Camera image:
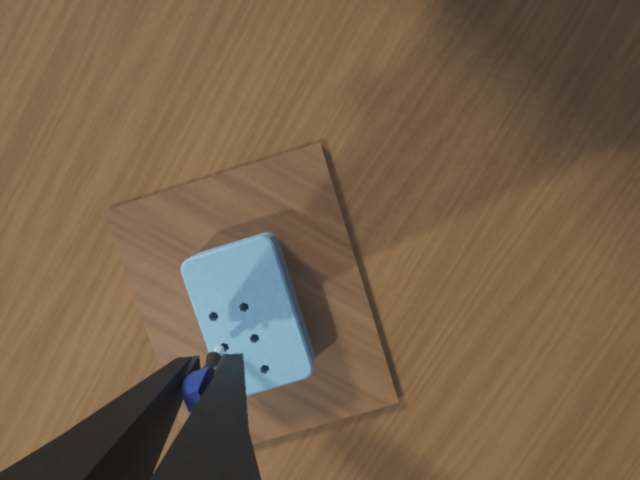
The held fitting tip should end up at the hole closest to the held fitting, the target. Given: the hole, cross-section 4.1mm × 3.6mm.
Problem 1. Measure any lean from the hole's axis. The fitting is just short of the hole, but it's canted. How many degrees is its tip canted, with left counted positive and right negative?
+2°
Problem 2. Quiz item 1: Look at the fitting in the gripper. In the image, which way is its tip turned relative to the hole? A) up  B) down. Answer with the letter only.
A
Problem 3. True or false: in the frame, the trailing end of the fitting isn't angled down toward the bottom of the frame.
False
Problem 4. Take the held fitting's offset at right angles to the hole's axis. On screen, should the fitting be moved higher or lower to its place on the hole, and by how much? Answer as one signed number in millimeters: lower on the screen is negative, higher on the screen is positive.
-1.9 mm
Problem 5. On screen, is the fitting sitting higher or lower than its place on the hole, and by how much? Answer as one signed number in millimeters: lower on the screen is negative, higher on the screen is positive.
+1.9 mm
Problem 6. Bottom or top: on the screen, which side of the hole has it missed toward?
top
